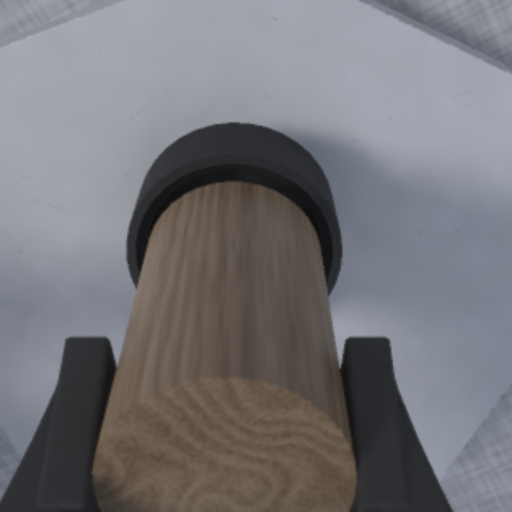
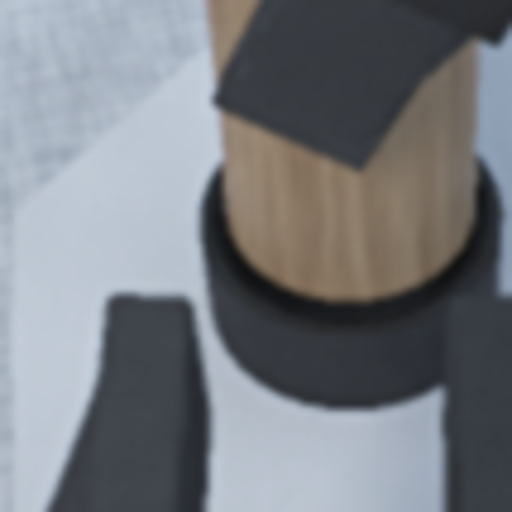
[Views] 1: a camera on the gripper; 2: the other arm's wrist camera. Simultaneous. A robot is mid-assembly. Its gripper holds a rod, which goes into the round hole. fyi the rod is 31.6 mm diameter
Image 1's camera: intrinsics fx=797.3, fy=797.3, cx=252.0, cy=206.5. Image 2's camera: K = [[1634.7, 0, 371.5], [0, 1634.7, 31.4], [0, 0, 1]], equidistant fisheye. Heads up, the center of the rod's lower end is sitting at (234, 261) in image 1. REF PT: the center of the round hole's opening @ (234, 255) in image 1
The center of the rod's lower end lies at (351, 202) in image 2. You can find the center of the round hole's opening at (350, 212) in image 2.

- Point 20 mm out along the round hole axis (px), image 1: (231, 315)
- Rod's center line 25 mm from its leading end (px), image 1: (230, 341)
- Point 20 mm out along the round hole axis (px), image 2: (346, 105)
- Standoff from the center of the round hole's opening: 2.1 mm
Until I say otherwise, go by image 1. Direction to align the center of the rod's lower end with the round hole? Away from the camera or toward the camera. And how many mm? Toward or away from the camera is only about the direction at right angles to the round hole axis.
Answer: Toward, 0.1 mm
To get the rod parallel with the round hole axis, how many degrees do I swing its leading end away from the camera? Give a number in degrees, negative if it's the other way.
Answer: 0
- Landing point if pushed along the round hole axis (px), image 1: (234, 255)
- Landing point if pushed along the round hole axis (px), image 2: (351, 212)
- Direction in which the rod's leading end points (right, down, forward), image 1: [0.00, -0.43, 0.90]
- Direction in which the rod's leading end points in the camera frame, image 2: [0.01, 0.73, 0.68]
